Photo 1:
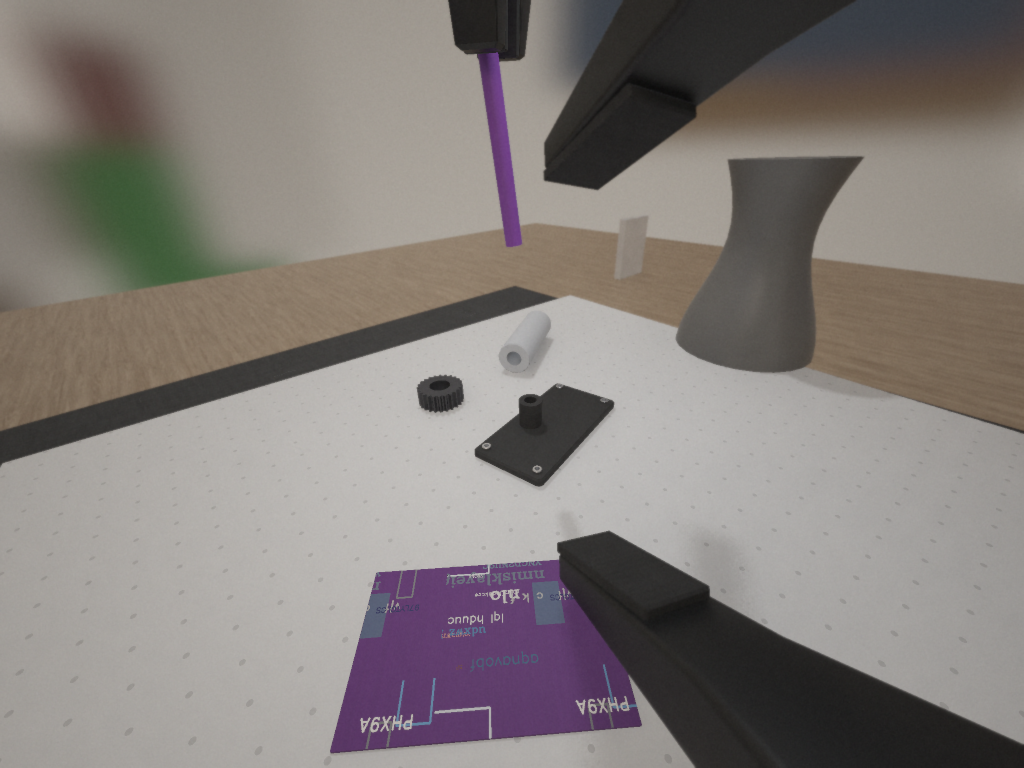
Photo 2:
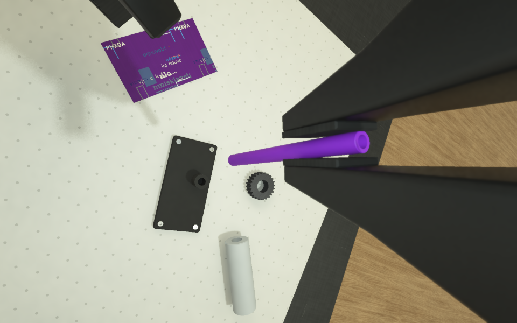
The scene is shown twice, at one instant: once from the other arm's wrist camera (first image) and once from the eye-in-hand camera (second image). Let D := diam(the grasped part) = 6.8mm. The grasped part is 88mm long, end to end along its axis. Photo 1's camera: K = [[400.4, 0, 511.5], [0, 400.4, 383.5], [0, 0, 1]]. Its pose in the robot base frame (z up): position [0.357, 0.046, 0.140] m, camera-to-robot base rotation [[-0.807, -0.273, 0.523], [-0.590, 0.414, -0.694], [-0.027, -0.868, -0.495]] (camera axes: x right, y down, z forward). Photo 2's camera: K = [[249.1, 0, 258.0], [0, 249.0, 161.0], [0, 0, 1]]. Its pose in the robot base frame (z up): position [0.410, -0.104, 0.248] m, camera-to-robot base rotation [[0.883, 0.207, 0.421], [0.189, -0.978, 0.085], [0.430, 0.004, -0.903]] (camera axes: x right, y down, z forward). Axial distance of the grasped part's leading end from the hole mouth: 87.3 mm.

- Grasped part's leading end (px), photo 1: (514, 244)
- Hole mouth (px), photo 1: (530, 399)
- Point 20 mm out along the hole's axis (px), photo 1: (530, 368)
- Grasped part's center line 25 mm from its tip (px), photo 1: (504, 177)
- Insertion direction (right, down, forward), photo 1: [0.03, 0.87, 0.50]
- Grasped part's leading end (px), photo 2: (233, 160)
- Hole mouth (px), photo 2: (201, 181)
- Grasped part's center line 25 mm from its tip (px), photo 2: (254, 157)
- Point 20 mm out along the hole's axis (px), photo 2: (207, 183)
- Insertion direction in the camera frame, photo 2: [-0.43, 0.00, 0.90]
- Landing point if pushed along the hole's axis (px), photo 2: (200, 160)
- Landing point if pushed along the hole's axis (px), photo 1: (518, 418)
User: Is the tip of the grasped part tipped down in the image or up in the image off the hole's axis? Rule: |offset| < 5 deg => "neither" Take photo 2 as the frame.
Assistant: neither
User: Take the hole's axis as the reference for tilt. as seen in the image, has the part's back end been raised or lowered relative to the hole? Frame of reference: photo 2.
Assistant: it's been raised.
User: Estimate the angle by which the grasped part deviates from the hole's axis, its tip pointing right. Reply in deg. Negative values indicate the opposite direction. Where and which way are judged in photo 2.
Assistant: -6
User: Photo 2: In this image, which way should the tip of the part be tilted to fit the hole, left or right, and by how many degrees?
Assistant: Right, 6 degrees
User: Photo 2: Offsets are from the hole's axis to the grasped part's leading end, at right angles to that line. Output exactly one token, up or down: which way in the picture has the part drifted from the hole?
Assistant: up
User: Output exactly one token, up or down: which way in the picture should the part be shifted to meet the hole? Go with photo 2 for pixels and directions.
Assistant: down
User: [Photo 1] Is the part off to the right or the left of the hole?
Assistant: It's off to the left.
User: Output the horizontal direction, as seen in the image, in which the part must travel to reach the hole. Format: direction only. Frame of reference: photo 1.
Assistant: right
